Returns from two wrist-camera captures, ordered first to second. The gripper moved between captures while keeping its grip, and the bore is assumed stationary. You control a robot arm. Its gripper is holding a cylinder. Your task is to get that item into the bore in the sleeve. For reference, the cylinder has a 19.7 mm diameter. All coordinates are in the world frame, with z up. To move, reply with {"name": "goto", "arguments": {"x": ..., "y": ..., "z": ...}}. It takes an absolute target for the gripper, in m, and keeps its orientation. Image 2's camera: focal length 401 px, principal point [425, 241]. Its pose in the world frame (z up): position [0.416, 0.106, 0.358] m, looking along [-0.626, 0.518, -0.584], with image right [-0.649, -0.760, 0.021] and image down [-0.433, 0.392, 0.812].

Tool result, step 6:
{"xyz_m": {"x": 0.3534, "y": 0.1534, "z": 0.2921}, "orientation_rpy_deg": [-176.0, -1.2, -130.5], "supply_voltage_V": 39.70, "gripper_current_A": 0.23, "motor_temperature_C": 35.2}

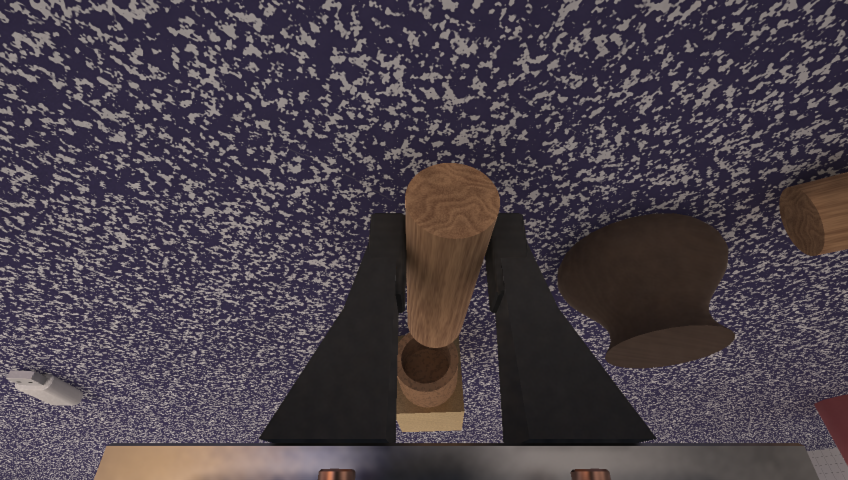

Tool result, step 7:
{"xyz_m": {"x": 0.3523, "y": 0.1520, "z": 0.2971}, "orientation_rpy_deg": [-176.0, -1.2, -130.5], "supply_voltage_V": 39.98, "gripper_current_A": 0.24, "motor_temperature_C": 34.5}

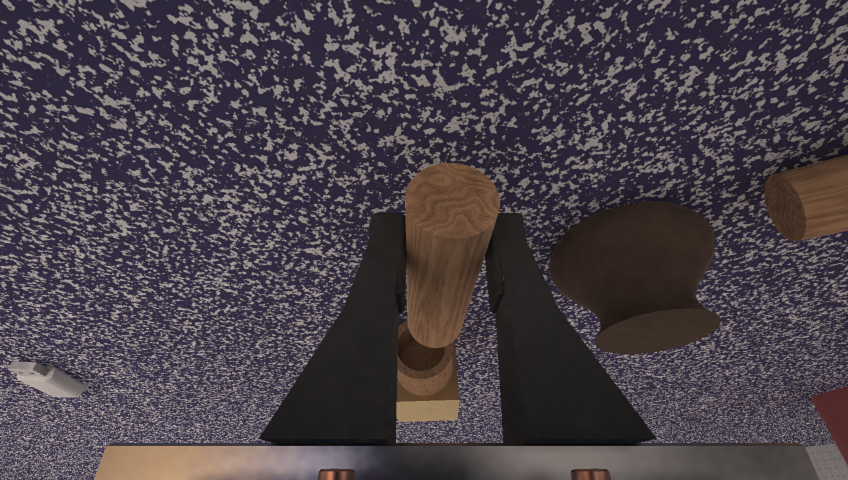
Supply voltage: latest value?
39.98 V

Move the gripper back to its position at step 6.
{"name": "goto", "arguments": {"x": 0.3534, "y": 0.1534, "z": 0.2921}}
